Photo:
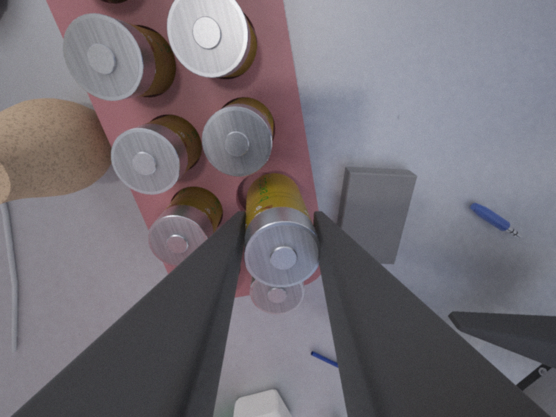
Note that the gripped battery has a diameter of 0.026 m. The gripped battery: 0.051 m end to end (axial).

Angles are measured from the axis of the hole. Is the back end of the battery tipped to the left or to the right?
right
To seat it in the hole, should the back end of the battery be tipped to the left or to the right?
left
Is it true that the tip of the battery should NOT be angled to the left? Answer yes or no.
yes
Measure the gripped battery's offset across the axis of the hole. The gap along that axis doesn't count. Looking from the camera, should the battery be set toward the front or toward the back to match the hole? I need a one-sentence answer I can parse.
It should be set toward the back.
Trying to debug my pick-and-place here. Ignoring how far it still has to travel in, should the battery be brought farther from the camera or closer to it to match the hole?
Farther
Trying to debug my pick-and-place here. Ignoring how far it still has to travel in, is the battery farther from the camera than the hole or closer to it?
Closer
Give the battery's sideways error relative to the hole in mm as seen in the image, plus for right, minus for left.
+5.4 mm
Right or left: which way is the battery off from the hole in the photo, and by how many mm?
Right, 5.4 mm
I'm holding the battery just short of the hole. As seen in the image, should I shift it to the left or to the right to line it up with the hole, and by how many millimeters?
To the left, 5.4 mm
